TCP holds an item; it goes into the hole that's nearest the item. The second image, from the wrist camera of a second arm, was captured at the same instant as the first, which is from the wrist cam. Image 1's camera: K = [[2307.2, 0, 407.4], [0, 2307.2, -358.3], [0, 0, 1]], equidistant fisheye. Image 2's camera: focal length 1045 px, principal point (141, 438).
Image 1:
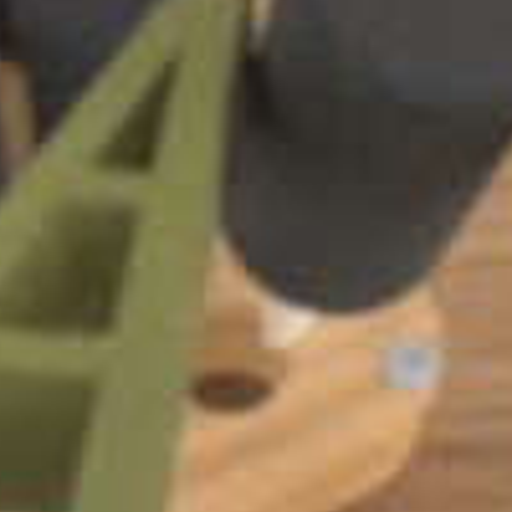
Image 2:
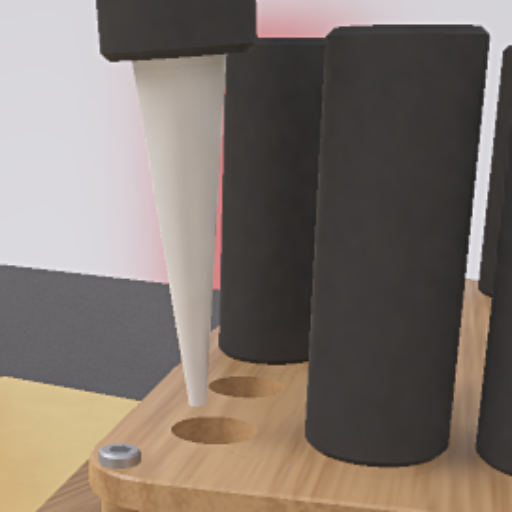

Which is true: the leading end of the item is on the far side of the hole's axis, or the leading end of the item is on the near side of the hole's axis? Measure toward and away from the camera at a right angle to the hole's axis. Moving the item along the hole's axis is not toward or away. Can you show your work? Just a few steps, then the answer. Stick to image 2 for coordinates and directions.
Image 2: tip at (197, 403), hole at (214, 429)
Image 1: tip at (275, 337), hole at (228, 357)
Let g be the gap along the axis, d the offset away from image 2's camera, and s the offset to the right in image 2
s ≈ -2.3 mm
In image 2 it looks 3.6 mm out along the axis: 0.95 g + 0.32 d = 3.6
In image 1 it looks 2.3 mm out along the axis: 0.26 g - 0.67 d + 0.69 s = 2.3
Solving: g = 5.1 mm, d = -3.8 mm
Final answer: near side

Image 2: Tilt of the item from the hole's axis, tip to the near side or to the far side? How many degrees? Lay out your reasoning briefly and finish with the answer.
If it were straight, the item would be seen about 73° from end-on
It's seen about 71° from end-on
Its top leans 73 - 71 = 2° to the near side, so its tip points to the far side
Final answer: far side, 2 deg

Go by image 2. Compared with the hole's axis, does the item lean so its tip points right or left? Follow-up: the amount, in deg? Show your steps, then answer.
Tip at (197, 403)
30 mm back along its center line: (185, 181)
If it were straight, that would be at (201, 180)
The difference has a component of 15.8 px left
At about 7.83 px/mm, that's 15.8 / 7.83 = 2.0 mm
Its top leans asin(2.0 / 30) = 4° that way, so its tip points right
Final answer: right, 4 deg

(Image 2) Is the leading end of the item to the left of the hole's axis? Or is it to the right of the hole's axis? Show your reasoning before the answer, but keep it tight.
Tip at (197, 403), hole at (214, 429)
Gap along the axis ≈ 5.1 mm
Pushed straight in, it lands at (197, 438)
Its miss has a component of 16.6 px left
Scale that way ≈ 7.1 px/mm
Offset = 16.6 / 7.1 = 2.3 mm
Final answer: left
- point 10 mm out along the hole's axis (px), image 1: (230, 330)
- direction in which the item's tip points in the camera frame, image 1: [-0.16, 0.51, 0.84]
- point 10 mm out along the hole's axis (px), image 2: (215, 362)
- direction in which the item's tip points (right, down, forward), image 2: [0.07, 0.93, 0.36]
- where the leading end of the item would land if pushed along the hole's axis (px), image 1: (273, 350)
